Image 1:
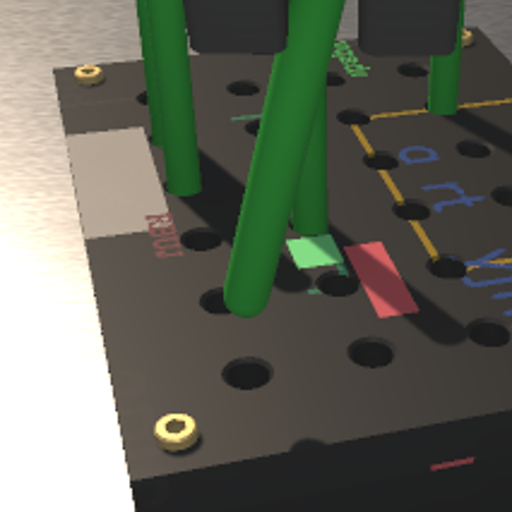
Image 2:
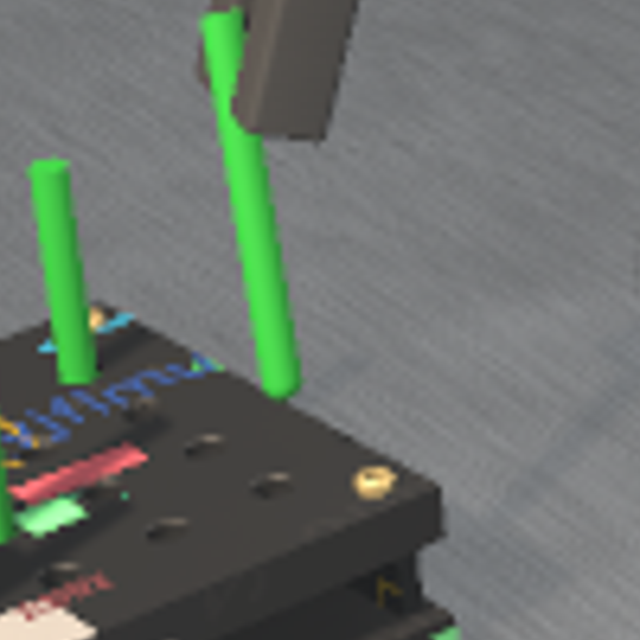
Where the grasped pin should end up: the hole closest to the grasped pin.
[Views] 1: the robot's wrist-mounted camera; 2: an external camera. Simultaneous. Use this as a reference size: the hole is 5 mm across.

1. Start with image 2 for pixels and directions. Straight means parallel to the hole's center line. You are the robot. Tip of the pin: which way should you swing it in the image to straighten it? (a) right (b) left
b
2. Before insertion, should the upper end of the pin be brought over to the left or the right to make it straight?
right
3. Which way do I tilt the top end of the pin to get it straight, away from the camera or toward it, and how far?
Toward the camera, 14.0 degrees
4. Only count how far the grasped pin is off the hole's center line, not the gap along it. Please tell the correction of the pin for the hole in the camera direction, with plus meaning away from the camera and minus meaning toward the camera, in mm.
-0.9 mm
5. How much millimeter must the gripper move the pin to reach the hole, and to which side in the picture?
2.8 mm to the left
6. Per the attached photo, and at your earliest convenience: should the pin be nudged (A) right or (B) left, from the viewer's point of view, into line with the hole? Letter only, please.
B
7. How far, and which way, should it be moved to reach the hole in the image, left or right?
2.8 mm left
